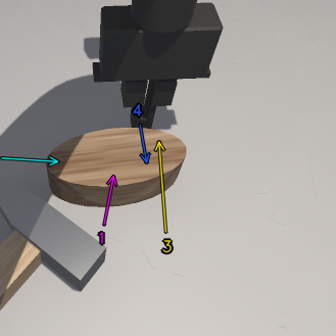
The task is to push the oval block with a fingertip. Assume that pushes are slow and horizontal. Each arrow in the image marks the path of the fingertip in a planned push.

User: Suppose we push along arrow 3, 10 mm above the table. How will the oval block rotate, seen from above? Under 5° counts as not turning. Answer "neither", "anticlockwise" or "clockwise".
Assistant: anticlockwise
